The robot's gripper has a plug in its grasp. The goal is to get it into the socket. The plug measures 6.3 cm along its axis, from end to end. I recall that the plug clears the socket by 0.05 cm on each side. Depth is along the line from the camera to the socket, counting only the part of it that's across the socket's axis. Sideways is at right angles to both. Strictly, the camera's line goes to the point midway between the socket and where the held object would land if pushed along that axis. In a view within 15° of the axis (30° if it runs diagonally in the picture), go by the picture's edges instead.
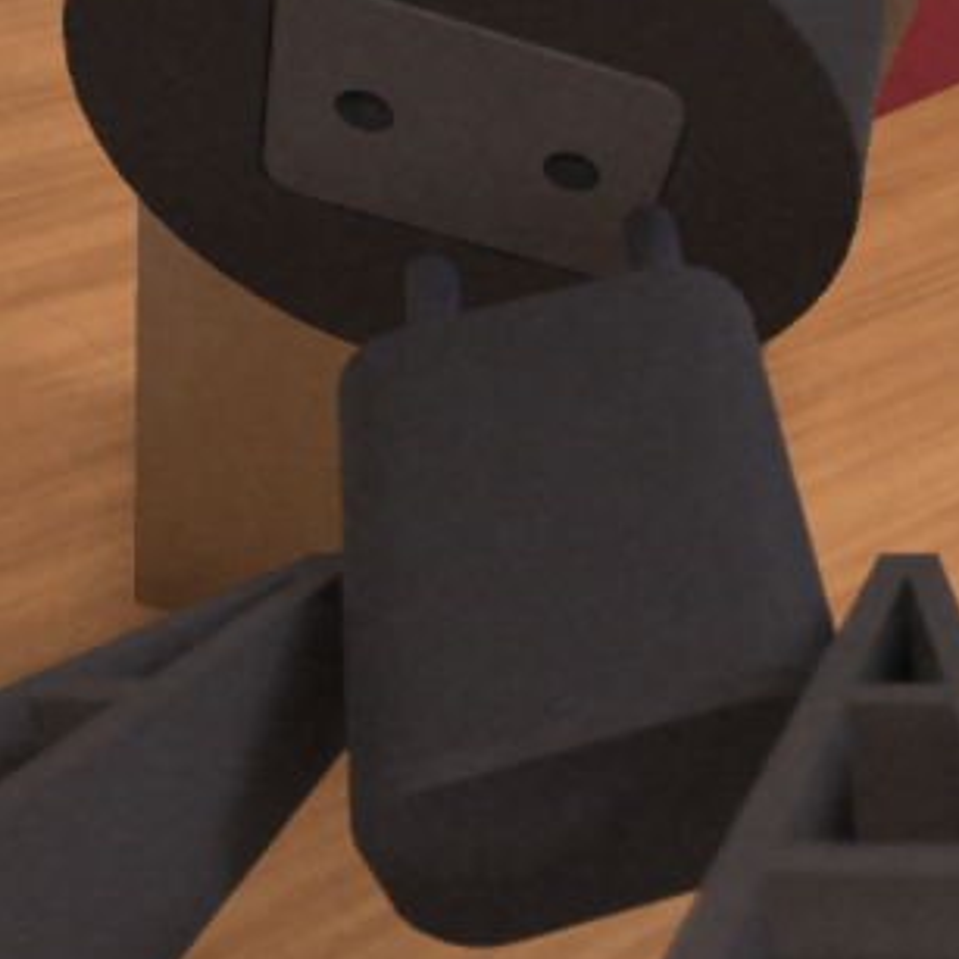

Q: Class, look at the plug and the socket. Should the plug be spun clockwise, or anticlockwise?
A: clockwise
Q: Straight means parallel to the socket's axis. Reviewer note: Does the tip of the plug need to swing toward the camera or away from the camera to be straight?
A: The tip needs to swing 16° toward the camera.
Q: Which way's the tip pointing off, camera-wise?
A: Away from the camera.
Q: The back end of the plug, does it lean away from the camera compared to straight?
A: No
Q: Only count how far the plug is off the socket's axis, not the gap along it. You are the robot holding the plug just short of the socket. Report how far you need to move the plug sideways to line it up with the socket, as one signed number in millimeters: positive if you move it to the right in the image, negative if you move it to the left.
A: -8.4 mm
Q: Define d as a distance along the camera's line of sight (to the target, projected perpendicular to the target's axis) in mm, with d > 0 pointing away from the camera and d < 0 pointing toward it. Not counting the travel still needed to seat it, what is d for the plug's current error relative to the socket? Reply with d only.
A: -6.6
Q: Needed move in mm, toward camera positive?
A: -6.6 mm
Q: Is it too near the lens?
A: Yes
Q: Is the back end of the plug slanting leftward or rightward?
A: It slants rightward.
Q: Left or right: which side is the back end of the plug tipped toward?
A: Right
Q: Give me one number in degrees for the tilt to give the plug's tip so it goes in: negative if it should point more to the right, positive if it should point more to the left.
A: -13°
